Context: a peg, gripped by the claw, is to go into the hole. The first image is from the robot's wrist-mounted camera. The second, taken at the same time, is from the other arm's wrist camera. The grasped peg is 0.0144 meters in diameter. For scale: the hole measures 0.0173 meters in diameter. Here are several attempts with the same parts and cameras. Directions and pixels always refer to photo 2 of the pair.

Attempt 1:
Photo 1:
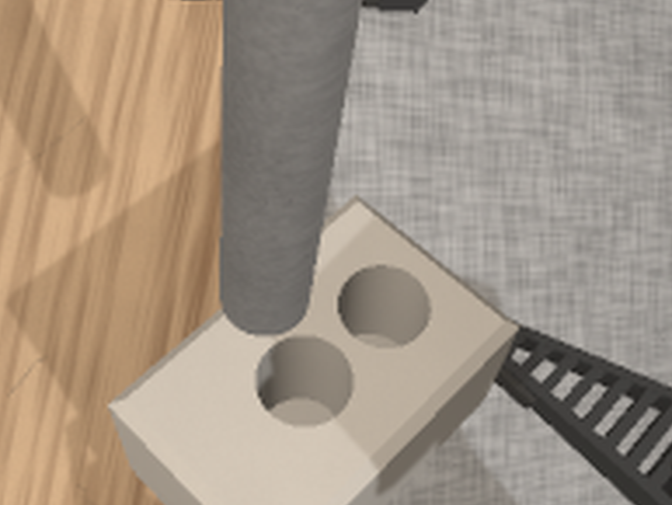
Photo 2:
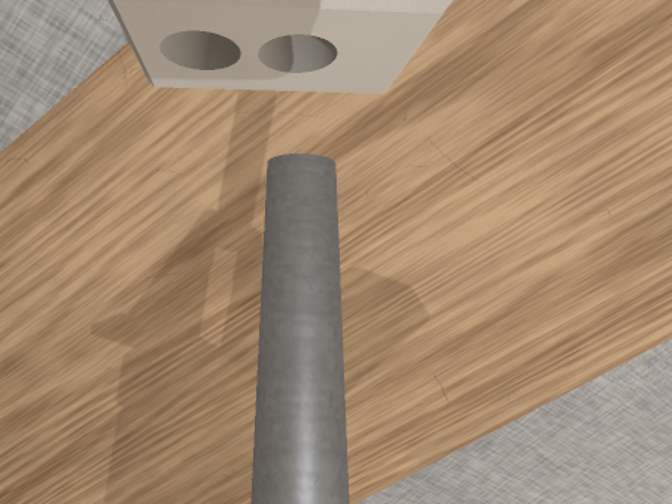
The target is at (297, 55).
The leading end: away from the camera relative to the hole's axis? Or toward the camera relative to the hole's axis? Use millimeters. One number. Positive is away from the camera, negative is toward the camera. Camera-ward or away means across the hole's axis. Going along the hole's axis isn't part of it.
9
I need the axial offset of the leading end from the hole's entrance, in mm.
22

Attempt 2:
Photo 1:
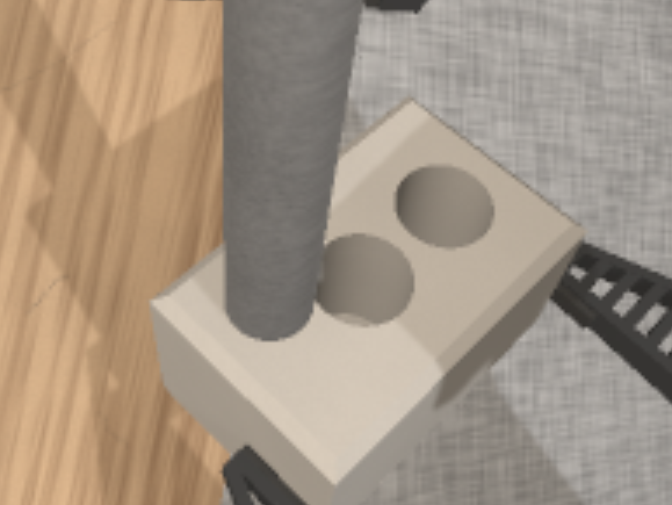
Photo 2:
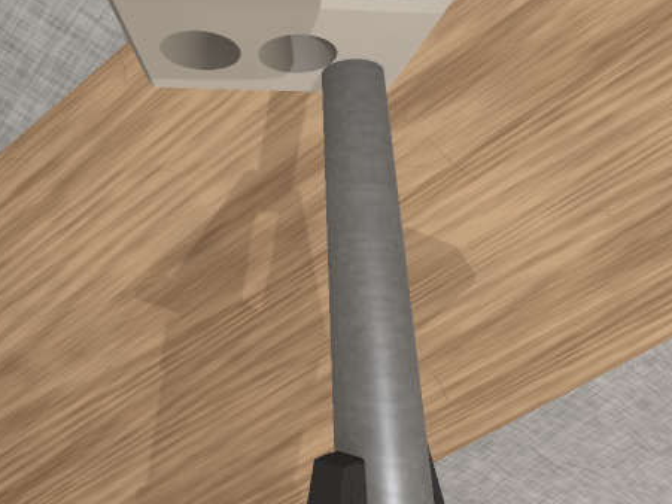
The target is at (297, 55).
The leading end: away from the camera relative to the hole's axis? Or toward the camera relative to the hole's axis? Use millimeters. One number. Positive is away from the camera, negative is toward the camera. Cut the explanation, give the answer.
10
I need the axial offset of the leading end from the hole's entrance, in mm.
0

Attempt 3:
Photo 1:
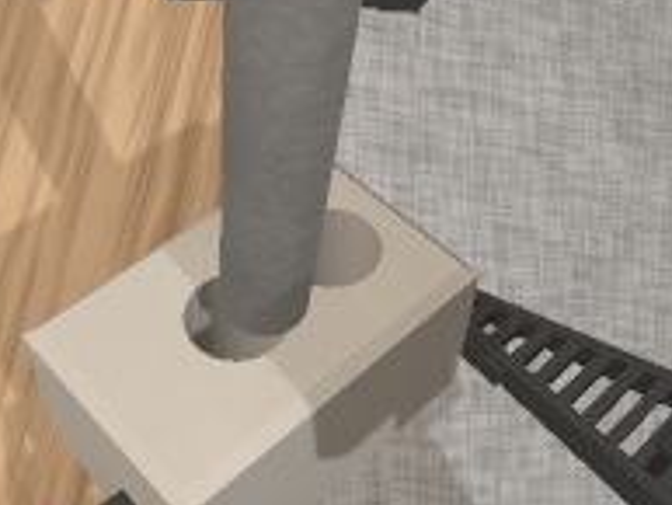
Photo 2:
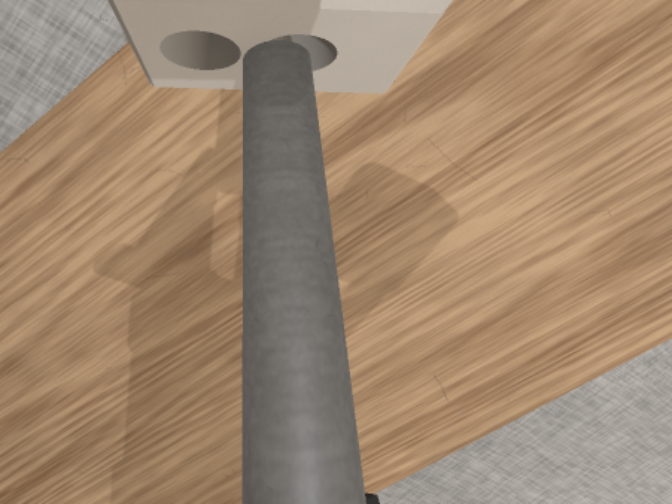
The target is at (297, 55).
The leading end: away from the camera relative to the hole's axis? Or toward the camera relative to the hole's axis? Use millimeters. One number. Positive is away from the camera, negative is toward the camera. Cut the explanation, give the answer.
-2
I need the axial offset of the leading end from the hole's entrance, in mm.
2
